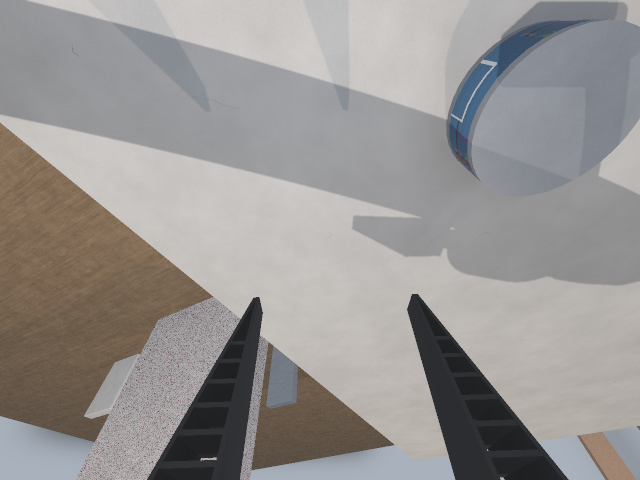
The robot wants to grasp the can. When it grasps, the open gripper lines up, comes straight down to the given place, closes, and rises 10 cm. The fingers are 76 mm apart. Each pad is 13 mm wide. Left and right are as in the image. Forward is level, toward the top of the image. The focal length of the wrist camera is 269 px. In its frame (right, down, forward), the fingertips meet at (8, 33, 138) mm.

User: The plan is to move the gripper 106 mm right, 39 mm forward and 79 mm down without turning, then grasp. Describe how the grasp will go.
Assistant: A finger hits the can on the way in.

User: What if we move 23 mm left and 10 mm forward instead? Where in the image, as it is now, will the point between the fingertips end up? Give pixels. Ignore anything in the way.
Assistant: (289, 291)

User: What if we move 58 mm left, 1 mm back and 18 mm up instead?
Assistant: (211, 339)

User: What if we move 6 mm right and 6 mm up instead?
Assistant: (349, 313)

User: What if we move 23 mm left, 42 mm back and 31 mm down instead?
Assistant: (297, 306)

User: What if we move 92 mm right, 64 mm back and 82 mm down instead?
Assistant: (427, 272)

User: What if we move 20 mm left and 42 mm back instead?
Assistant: (300, 347)

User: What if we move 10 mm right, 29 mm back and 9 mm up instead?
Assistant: (352, 349)
